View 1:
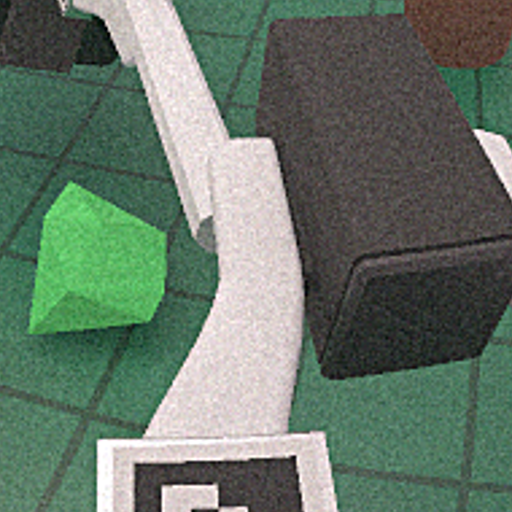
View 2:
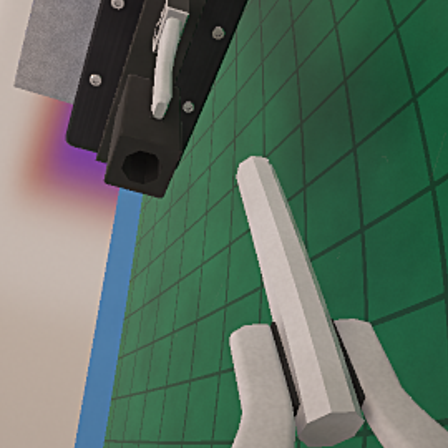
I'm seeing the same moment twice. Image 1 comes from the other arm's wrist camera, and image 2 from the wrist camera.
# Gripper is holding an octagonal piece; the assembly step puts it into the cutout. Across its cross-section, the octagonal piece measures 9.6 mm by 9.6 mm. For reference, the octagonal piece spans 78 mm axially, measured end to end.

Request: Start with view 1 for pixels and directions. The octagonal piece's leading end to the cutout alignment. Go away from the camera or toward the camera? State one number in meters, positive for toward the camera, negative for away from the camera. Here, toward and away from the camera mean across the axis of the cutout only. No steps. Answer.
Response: 0.0239

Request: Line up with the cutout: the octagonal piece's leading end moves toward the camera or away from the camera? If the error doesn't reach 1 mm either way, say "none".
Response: toward

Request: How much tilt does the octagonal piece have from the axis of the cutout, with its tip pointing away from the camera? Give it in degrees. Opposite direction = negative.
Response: 2.3

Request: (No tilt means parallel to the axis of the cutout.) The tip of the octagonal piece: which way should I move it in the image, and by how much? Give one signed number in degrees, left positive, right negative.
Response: 6.2°

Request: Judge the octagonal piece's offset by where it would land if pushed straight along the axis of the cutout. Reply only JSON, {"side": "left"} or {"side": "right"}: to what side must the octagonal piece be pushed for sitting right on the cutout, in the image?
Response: {"side": "right"}

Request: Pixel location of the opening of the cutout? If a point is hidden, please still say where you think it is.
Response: (328, 73)

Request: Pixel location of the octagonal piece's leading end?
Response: (229, 229)

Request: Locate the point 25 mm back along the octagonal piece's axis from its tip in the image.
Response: (187, 118)

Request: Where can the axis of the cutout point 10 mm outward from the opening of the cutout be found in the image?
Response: (308, 27)

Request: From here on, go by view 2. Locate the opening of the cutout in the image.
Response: (142, 167)

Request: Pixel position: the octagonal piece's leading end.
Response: (255, 172)

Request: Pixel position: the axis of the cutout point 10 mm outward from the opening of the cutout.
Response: (140, 190)

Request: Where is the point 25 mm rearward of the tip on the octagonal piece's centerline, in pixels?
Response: (273, 227)

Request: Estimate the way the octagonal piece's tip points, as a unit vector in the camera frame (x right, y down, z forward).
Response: [0.06, -0.50, 0.86]

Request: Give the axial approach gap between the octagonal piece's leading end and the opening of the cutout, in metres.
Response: 0.0015

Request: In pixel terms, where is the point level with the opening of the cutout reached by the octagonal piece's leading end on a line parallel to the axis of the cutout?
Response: (254, 169)

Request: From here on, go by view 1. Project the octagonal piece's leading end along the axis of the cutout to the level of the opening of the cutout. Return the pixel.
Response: (230, 237)
